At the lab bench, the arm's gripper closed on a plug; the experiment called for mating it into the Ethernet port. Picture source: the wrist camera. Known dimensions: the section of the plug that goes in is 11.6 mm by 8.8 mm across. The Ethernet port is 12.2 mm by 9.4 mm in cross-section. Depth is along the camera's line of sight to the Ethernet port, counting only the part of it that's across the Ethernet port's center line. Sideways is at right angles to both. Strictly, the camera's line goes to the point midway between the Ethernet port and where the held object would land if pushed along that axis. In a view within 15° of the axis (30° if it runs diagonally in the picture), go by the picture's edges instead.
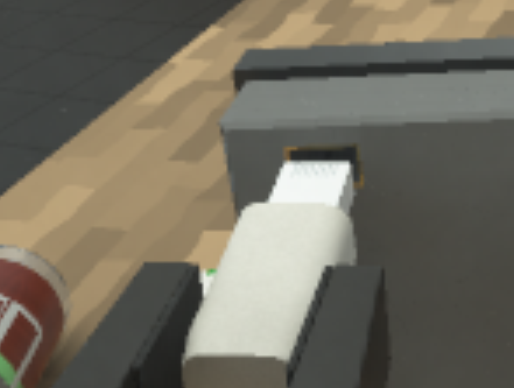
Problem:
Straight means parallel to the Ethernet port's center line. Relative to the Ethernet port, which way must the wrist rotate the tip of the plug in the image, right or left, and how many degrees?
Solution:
Right, 3 degrees

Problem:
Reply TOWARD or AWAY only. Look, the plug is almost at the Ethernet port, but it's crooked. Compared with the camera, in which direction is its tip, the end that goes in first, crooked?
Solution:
TOWARD
